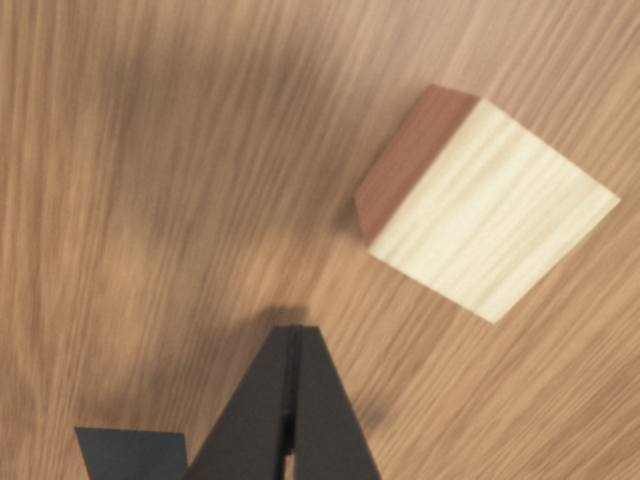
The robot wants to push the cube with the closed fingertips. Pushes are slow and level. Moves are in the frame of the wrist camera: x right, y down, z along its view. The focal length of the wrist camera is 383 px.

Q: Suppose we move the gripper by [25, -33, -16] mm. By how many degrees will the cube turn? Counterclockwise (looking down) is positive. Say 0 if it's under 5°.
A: -6

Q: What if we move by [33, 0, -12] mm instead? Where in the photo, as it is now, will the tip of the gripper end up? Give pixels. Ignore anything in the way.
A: [435, 360]

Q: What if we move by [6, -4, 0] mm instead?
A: [319, 332]
